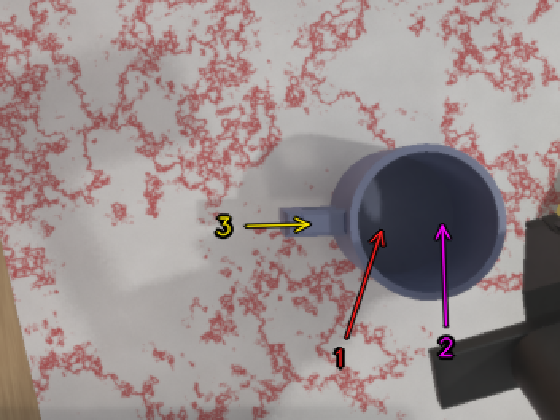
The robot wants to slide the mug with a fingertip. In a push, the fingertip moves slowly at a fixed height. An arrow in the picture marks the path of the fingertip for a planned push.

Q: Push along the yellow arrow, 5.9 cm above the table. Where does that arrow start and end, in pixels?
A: From [246, 226] to [308, 224]

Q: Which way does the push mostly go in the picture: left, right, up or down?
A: right

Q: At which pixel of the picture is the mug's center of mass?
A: [394, 217]

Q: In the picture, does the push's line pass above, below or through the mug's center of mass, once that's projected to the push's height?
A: Through it

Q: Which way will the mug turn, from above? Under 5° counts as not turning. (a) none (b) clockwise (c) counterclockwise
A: a
